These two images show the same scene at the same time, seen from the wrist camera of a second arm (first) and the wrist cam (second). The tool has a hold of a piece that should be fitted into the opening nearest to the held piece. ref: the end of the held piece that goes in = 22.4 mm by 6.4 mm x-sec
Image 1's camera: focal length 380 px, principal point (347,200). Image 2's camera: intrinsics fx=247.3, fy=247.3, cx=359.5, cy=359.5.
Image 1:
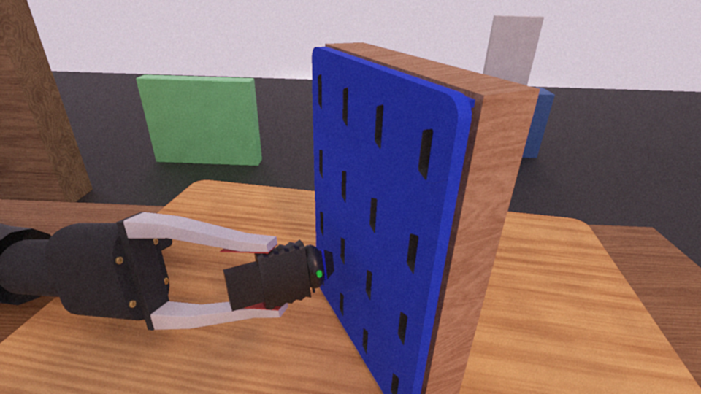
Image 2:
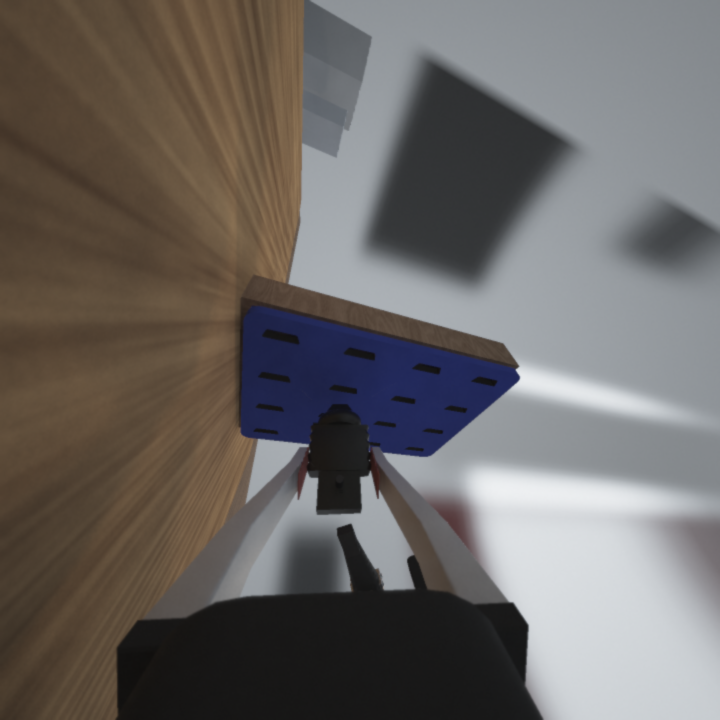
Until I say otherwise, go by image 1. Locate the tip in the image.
(332,260)
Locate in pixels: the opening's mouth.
(342,250)
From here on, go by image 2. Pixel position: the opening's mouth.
(344,389)
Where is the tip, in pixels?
(339,405)
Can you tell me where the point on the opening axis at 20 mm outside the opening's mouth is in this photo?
(344,410)
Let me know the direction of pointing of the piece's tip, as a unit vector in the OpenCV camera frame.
[-0.05, -0.70, 0.71]
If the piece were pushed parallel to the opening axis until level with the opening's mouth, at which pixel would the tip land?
(340,394)
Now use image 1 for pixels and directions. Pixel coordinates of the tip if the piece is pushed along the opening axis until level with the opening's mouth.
(346,256)
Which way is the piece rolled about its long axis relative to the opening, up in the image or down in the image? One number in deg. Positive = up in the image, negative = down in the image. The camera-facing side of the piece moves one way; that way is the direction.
15
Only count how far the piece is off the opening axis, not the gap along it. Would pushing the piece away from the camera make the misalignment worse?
No
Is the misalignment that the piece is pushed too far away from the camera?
No
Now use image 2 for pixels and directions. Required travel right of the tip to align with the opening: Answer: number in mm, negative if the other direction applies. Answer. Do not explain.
3.3
